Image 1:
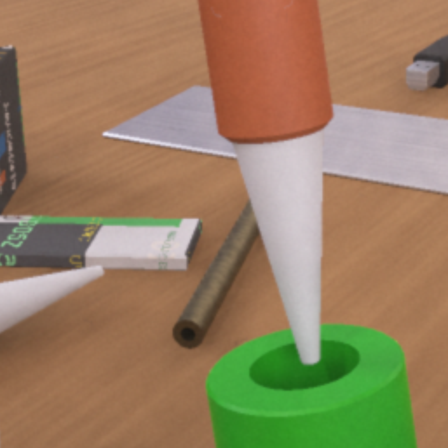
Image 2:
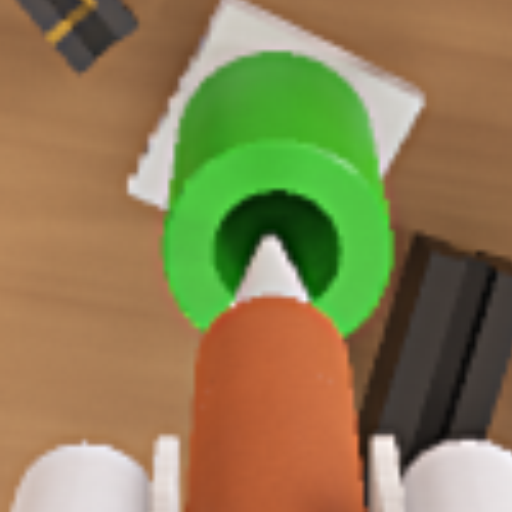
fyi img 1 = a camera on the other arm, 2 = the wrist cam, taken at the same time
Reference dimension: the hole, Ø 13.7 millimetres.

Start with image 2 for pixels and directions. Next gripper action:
It's lined up and straight, so slide it straight in.
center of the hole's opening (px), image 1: (304, 363)
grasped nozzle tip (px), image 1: (310, 360)
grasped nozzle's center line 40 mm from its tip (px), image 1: (263, 40)
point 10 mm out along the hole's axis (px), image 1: (292, 285)
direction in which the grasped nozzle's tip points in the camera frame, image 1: [0.14, 0.98, 0.12]
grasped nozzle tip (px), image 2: (270, 247)
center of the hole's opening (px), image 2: (277, 251)
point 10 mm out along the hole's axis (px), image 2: (277, 288)
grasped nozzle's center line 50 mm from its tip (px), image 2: (274, 472)
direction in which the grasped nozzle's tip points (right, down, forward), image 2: [0.01, -0.19, 0.98]
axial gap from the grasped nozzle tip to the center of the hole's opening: 0.2 mm
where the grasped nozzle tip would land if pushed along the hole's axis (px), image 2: (270, 246)
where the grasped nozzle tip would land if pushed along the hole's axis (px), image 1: (310, 361)
